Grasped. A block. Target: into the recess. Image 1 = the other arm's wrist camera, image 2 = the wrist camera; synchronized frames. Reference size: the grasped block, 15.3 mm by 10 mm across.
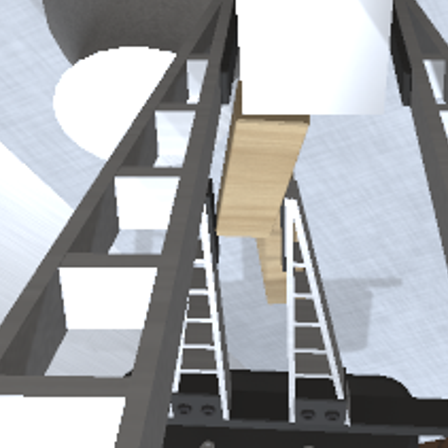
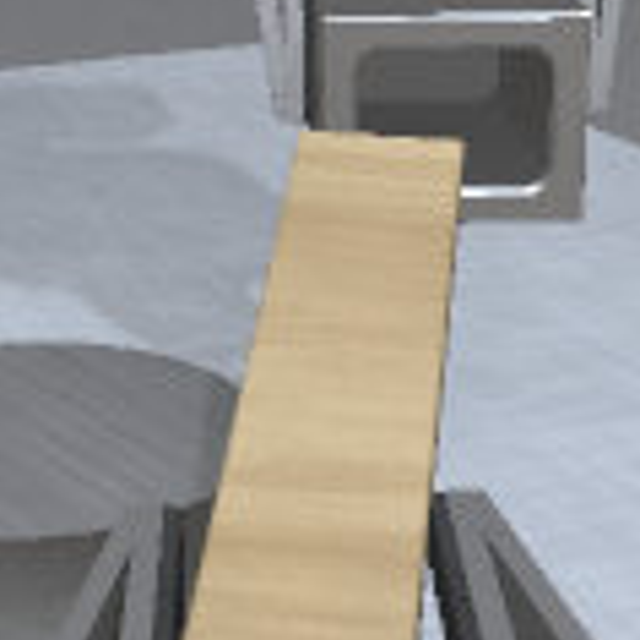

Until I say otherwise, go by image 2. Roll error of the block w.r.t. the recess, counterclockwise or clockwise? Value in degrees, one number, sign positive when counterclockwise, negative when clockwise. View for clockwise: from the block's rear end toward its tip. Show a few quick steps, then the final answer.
Across its tip, its midline runs from (304, 174) to (455, 184)
Matched to the recess, that would run from (304, 176) to (455, 182)
So it's rolled about 2° clockwise
=> -2
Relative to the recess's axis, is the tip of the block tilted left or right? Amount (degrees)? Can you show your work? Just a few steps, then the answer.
Tip at (379, 179)
50 mm back along its center line: (323, 533)
If it were straight, that would be at (428, 358)
The difference has a component of 96.6 px left
At about 13.9 px/mm, that's 96.6 / 13.9 = 6.9 mm
Its rear end leans asin(6.9 / 50) = 8° that way, so its tip points right
=> right, 8°
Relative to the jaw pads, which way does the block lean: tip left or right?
right
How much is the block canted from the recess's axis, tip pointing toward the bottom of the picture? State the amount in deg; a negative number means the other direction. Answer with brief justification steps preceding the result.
Tip at (379, 179)
50 mm back along its center line: (323, 533)
If it were straight, that would be at (428, 358)
The difference has a component of 190.0 px toward the bottom of the picture
At about 12.99 px/mm, that's 190.0 / 12.99 = 14.6 mm
Its rear end leans asin(14.6 / 50) = 17° that way, so its tip points toward the top of the picture
=> -17
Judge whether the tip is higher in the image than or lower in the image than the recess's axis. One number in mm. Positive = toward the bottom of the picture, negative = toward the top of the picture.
3.3
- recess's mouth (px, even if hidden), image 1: (312, 76)
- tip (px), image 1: (273, 101)
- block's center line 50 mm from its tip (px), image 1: (250, 189)
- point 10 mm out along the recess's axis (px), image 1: (312, 112)
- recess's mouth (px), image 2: (454, 121)
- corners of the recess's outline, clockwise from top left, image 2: (357, 53), (554, 49), (549, 188), (357, 191)
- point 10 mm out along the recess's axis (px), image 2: (465, 145)
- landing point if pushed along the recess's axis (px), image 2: (372, 154)
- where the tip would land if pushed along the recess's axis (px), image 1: (272, 65)
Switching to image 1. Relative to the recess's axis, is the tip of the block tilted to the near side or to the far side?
near side
